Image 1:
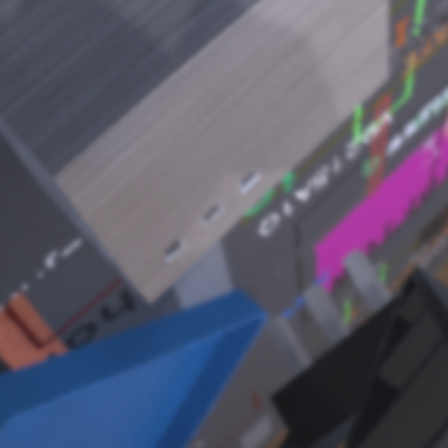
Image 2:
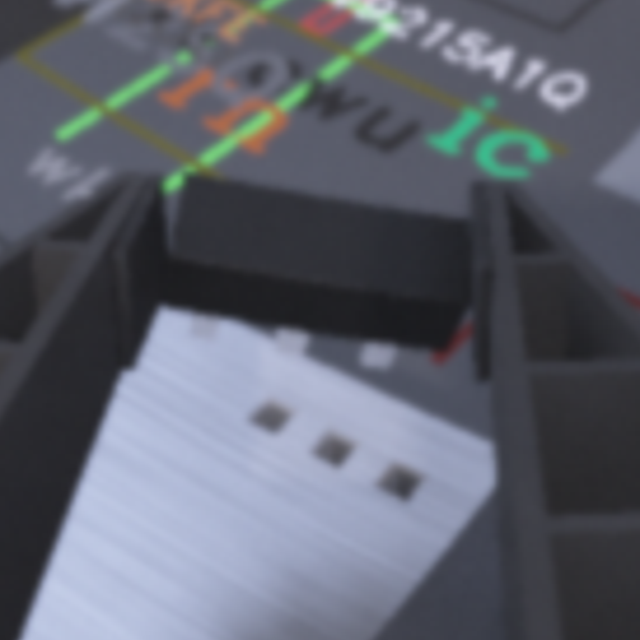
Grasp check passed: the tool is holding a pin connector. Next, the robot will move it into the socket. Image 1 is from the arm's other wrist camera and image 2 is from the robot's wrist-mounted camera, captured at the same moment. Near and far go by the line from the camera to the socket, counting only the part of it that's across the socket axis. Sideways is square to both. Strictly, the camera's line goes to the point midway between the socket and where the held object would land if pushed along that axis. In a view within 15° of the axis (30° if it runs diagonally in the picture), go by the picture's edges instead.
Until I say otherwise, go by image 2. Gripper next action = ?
Swing the pin connector's back end 11 deg left and 15 deg away from the camera, pivoting on its leading end. Turn it 32 deg clockwise, as seen from its back end. Shift the pin connector 5.0 mm right and 3.9 mm away from the camera. Then slide it straight in.
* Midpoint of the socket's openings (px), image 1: (212, 214)
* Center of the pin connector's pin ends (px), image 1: (312, 290)
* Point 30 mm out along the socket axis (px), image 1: (307, 300)
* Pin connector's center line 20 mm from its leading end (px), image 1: (360, 368)
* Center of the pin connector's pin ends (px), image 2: (290, 342)
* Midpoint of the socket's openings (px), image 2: (334, 448)
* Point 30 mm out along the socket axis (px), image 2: (324, 323)
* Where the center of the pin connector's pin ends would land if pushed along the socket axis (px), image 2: (303, 470)
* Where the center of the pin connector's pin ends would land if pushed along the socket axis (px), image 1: (212, 199)
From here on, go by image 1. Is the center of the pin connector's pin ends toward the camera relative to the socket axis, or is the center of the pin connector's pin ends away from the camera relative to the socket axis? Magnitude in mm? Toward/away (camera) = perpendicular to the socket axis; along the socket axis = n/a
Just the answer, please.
Toward, 5.9 mm
